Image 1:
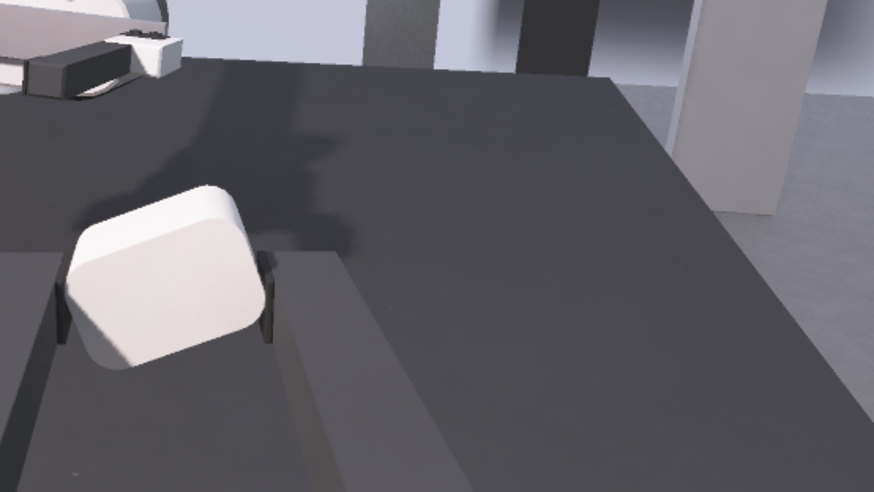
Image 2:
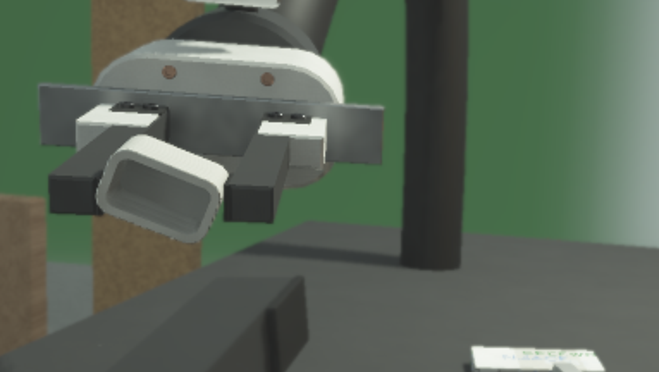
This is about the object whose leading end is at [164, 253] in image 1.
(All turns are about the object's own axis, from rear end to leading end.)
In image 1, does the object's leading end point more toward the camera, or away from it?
away

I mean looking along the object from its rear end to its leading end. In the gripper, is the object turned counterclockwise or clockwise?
counterclockwise

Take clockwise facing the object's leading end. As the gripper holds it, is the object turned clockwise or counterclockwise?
clockwise

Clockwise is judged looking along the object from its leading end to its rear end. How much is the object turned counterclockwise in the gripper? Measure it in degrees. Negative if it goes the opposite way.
-20.4

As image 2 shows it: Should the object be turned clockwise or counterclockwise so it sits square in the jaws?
counterclockwise
